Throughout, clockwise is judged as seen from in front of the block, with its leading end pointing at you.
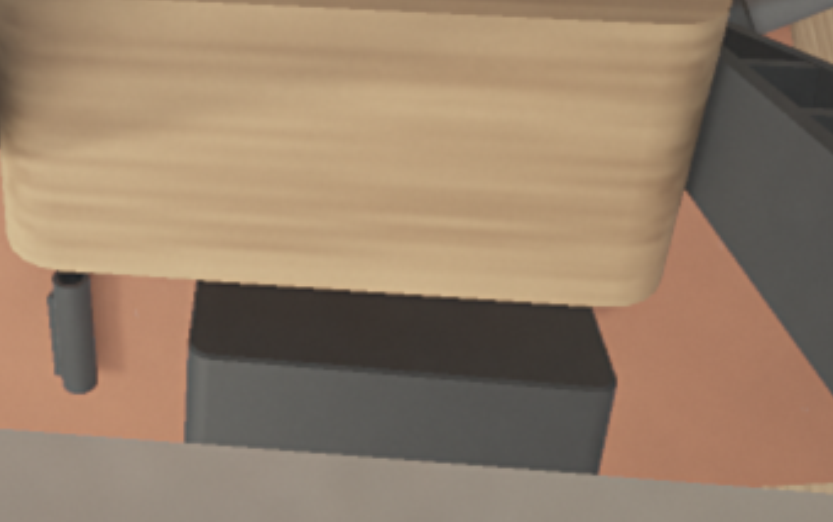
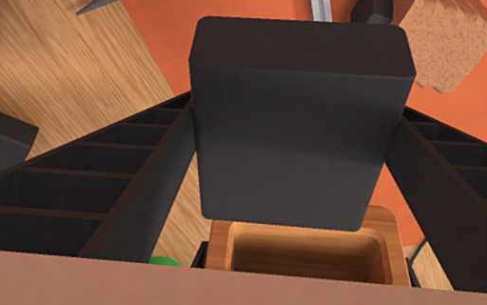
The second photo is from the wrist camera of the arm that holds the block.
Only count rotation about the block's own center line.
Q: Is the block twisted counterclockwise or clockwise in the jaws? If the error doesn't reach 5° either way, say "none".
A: none
